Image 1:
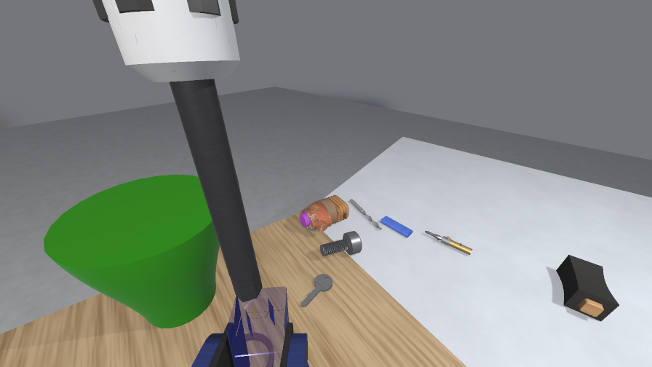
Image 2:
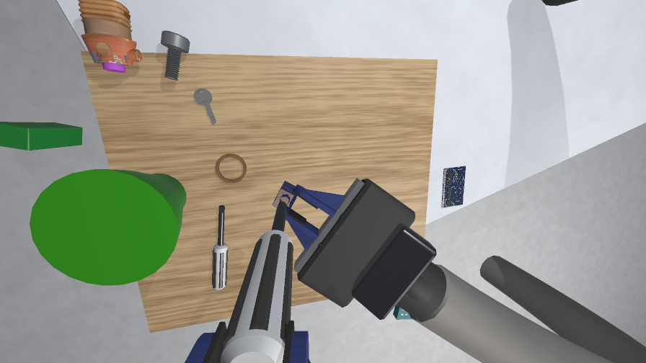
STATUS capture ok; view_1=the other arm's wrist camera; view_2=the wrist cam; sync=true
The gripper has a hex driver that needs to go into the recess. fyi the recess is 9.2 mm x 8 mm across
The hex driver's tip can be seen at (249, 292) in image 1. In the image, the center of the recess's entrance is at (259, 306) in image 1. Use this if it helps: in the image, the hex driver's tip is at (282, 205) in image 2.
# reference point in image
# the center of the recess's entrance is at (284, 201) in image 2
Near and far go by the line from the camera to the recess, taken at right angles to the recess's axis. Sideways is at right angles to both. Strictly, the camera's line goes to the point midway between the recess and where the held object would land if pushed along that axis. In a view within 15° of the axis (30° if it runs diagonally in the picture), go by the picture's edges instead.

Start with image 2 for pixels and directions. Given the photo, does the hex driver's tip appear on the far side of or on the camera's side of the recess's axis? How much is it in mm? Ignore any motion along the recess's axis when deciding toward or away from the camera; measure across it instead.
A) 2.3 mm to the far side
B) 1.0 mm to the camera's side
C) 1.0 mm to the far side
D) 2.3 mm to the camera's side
A
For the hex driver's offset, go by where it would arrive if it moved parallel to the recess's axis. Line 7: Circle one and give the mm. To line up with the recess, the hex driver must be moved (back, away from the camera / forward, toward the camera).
Forward, toward the camera, 2.3 mm
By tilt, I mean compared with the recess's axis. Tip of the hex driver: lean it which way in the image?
Right
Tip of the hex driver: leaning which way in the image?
Left
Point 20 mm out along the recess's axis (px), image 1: (252, 258)
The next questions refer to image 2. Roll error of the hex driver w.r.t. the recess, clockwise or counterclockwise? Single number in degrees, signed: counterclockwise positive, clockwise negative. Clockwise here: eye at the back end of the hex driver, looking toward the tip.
+13
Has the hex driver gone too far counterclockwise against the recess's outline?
Yes
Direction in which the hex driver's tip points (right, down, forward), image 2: [-0.10, -0.26, 0.96]
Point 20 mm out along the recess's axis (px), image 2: (282, 207)
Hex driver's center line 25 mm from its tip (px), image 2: (280, 217)
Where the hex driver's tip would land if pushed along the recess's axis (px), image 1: (251, 307)
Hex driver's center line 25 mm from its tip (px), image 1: (232, 229)
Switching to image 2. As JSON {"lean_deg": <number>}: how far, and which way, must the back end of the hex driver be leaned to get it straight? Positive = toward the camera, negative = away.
{"lean_deg": 4}
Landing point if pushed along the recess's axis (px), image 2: (283, 203)
